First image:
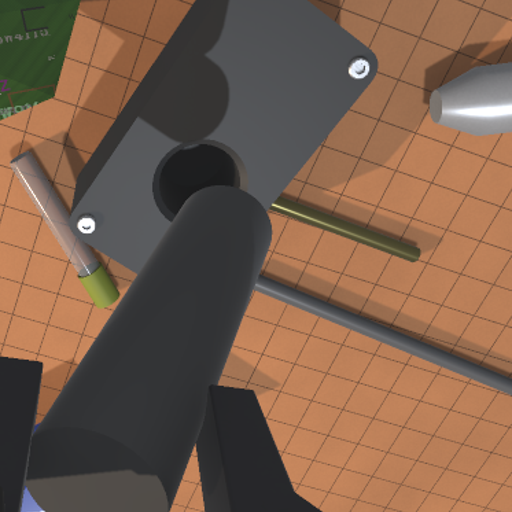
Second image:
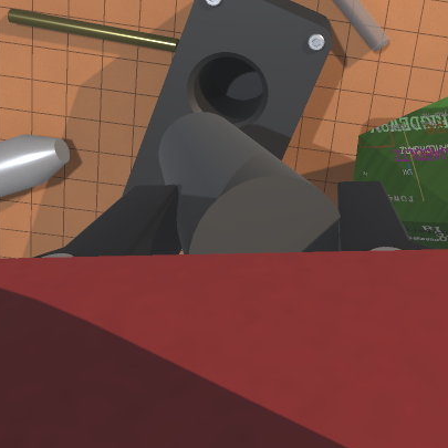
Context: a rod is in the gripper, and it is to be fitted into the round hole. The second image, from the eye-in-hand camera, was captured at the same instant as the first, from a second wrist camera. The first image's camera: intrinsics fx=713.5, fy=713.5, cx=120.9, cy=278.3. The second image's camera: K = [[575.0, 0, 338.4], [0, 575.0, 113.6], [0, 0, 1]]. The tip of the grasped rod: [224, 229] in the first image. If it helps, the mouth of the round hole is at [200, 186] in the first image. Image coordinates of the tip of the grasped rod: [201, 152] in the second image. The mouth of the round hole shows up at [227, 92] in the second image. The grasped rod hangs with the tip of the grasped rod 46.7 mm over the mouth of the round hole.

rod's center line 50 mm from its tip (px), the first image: [159, 356]
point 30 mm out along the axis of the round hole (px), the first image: [211, 224]
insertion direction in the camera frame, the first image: [0.00, -0.44, 0.90]
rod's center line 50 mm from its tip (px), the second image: [232, 198]
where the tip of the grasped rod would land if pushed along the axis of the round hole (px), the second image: [229, 107]
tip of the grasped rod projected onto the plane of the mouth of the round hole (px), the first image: [203, 168]

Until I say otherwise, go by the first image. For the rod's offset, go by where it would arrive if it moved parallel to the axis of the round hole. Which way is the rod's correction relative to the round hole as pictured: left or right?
Left

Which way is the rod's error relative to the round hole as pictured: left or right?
Right

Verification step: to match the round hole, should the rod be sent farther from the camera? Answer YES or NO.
YES

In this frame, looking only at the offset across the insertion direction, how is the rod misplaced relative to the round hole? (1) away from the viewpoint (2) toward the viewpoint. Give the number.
2

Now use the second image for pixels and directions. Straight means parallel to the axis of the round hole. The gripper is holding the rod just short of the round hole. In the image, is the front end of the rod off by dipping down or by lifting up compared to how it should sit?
down

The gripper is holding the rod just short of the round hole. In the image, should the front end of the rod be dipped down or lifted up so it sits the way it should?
up

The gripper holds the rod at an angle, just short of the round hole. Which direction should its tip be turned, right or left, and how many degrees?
Right, 19 degrees
